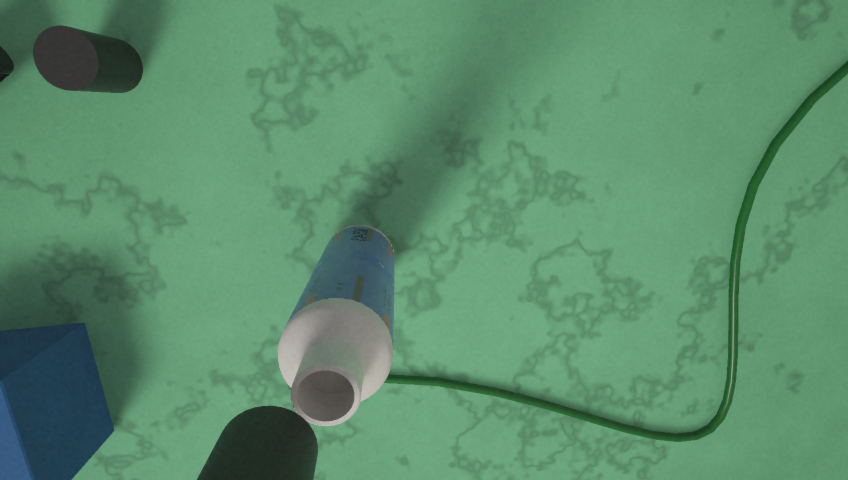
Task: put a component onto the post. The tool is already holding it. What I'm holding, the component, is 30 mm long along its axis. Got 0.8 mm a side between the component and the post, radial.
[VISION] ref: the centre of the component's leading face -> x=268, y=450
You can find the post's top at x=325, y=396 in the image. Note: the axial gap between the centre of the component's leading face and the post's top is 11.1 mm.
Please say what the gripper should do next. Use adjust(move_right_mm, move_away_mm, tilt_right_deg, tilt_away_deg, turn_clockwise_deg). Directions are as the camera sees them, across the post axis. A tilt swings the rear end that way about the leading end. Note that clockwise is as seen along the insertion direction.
adjust(8.2, -8.0, -1, 5, 0)
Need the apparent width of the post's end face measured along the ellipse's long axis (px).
71 px
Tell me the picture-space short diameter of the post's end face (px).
62 px
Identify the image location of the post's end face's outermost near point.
x=335, y=365
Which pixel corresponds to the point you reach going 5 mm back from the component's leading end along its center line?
x=263, y=465
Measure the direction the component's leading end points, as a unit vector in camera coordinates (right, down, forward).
[-0.11, -0.17, 0.98]
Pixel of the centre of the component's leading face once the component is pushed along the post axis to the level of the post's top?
x=280, y=417
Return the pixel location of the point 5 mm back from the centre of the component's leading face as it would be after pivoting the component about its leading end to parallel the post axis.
x=262, y=467
